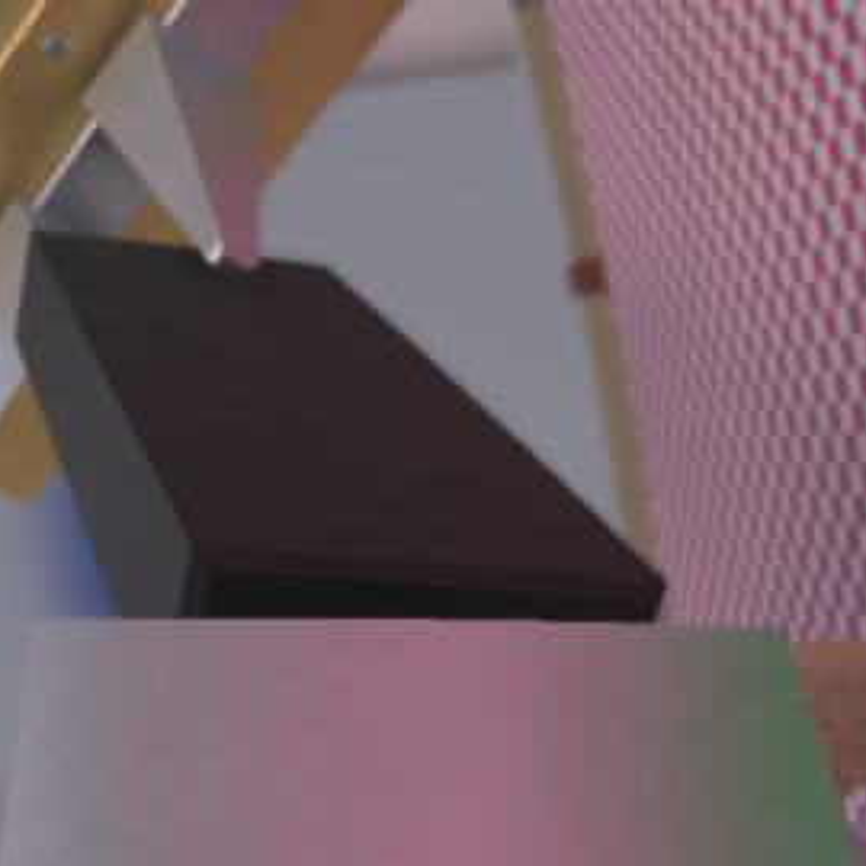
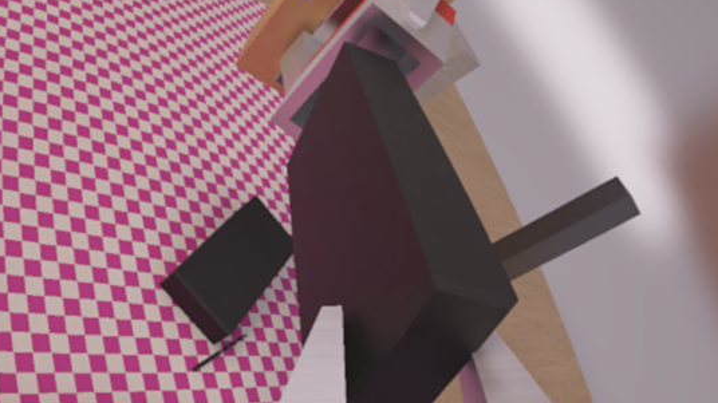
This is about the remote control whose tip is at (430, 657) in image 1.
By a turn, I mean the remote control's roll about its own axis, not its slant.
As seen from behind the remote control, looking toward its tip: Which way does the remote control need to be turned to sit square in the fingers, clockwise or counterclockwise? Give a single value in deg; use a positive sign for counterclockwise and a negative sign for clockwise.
24
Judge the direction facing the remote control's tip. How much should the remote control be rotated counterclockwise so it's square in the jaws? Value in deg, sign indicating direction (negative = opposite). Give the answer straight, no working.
-24
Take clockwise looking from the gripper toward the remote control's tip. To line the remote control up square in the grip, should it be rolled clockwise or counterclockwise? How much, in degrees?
Counterclockwise, 24 degrees
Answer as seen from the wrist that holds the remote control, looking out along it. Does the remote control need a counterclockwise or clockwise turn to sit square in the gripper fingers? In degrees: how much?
Counterclockwise, 24 degrees
